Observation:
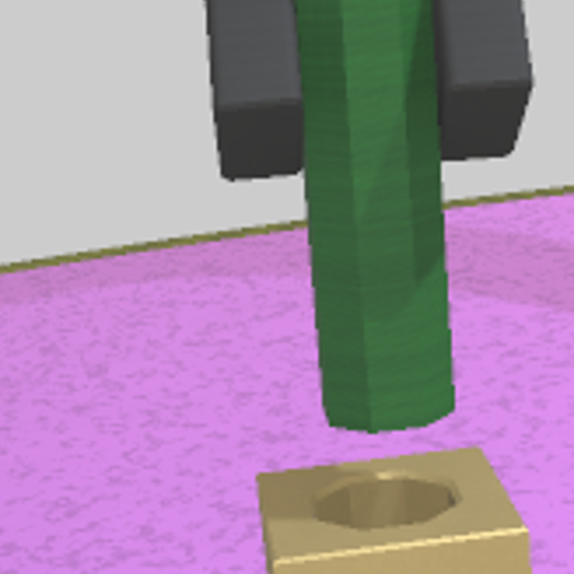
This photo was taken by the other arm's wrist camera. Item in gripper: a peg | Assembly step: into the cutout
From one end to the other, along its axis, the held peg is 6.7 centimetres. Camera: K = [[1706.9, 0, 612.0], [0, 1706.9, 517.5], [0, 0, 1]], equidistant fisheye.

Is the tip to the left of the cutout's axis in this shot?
No

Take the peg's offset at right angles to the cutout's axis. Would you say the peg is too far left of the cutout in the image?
No
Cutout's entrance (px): (384, 498)
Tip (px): (388, 410)
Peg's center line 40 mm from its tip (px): (364, 60)
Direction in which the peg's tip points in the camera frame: [0.03, 0.93, 0.38]
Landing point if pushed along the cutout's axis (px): (395, 494)
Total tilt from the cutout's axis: 0°
